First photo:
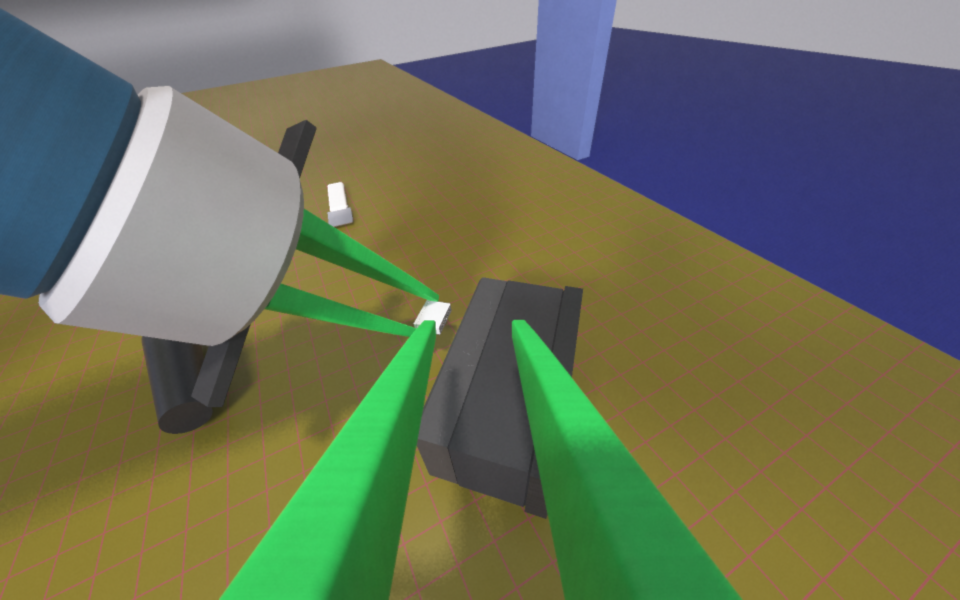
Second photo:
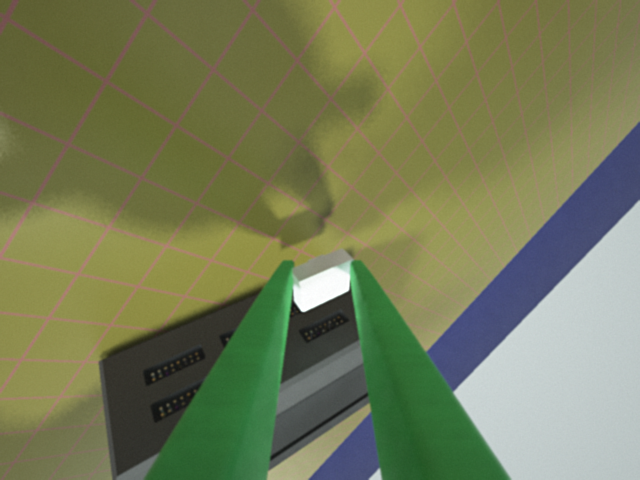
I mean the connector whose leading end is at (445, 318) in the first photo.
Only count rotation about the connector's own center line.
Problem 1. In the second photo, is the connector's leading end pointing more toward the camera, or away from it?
Away
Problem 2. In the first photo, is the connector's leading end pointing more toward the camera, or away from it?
Toward
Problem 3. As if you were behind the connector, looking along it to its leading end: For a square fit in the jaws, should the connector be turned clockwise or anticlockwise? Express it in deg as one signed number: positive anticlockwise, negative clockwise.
-32
